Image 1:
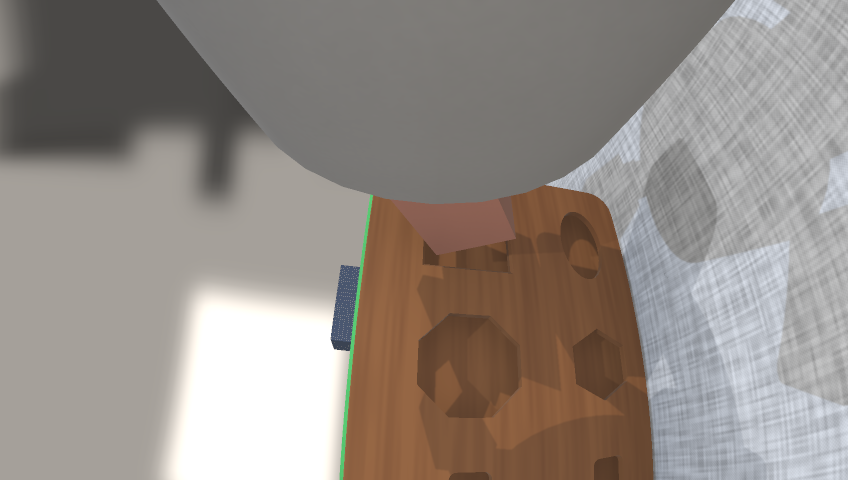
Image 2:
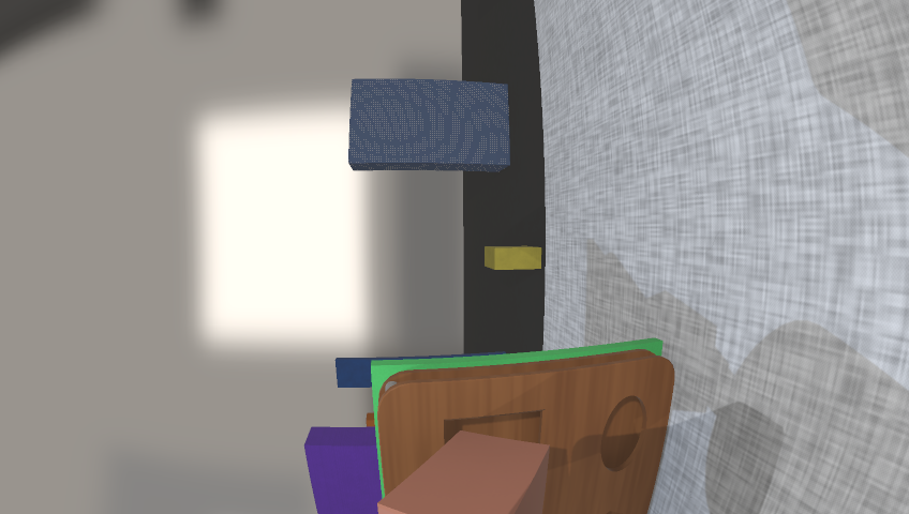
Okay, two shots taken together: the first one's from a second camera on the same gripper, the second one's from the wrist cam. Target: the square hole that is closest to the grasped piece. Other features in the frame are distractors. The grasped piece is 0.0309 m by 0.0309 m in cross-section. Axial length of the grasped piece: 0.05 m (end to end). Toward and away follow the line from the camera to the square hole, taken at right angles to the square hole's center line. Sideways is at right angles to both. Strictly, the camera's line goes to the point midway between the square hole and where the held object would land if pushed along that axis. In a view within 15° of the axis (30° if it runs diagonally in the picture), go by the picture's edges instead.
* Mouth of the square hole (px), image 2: (495, 458)
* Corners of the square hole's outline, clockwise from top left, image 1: (427, 191), (503, 201), (511, 271), (425, 263)
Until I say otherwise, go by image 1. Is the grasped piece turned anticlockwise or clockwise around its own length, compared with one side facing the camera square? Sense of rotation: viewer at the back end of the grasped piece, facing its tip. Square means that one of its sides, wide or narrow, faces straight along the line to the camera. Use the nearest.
Clockwise
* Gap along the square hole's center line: 11.1 mm
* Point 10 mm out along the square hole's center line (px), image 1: (474, 216)
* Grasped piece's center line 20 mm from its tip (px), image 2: (480, 507)
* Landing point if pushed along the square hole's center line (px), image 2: (494, 459)
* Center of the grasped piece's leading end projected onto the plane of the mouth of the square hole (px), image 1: (467, 230)
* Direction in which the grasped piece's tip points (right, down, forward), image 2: [0.43, -0.01, 0.90]
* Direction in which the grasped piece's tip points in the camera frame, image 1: [0.43, 0.52, 0.74]
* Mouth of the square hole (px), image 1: (468, 229)
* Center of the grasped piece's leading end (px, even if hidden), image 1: (474, 214)
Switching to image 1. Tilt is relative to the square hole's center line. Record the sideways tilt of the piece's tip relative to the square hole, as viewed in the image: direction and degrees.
Right, 32°
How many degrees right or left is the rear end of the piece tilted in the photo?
32° left.
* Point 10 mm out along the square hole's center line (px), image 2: (502, 473)
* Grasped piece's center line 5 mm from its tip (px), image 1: (470, 207)
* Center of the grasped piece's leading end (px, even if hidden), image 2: (502, 475)
